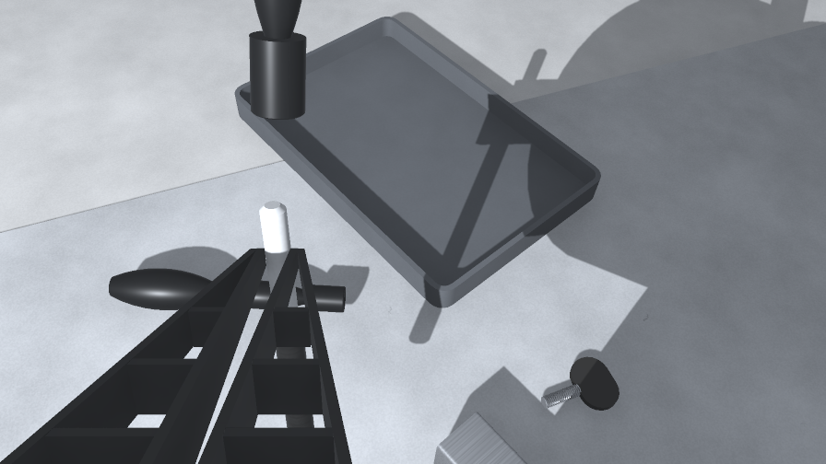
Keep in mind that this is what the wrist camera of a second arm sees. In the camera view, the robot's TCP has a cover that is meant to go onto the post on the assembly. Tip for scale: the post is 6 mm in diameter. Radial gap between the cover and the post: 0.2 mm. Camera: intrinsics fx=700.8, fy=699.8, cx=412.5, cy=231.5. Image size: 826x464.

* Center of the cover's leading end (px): [278, 112]
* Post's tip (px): [272, 204]
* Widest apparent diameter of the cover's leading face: 55 px
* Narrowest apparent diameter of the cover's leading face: 16 px
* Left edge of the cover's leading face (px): [250, 111]
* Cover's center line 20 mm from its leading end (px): [277, 10]
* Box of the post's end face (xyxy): [264, 200, 280, 209]
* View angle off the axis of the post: 59 deg
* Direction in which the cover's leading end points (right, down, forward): [-0.08, 0.89, 0.44]
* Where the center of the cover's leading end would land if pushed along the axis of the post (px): [288, 205]
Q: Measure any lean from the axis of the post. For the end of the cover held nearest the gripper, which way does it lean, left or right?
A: right
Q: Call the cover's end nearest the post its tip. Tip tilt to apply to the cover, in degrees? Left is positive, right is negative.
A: -6°
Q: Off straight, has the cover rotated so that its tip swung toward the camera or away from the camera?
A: Toward the camera
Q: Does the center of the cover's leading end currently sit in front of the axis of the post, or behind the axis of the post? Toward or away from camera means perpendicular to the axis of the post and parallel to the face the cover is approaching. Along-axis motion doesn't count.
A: In front
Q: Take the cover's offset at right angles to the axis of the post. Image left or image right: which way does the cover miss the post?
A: Image right
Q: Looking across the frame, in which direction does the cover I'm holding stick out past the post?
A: To the right.
